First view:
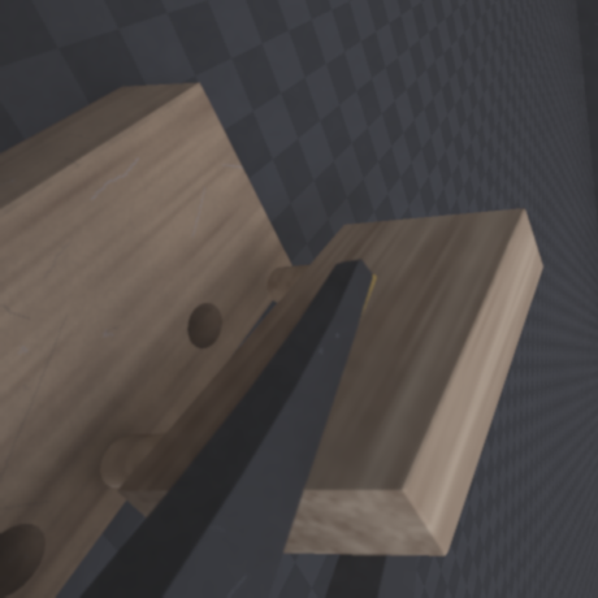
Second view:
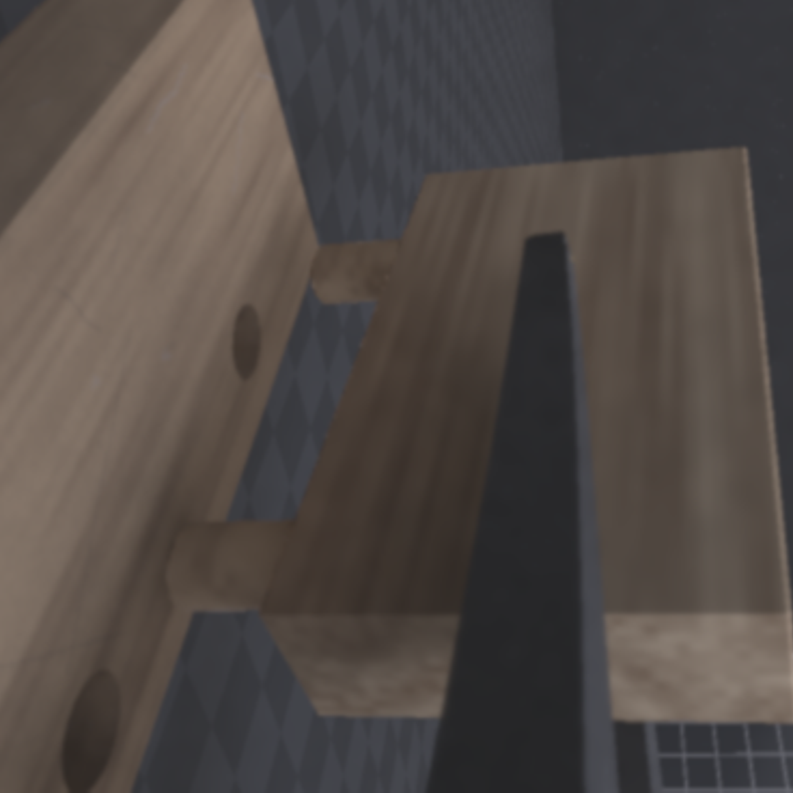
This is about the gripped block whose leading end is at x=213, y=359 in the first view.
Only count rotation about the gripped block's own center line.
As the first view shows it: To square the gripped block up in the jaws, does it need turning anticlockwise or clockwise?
Anticlockwise

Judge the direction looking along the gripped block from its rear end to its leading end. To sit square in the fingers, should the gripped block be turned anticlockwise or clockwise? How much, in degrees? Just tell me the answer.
Anticlockwise, 10.6°

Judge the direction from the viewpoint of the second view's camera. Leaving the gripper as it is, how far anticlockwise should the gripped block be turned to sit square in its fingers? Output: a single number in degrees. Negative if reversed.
10.6

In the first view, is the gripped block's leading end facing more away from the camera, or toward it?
Away
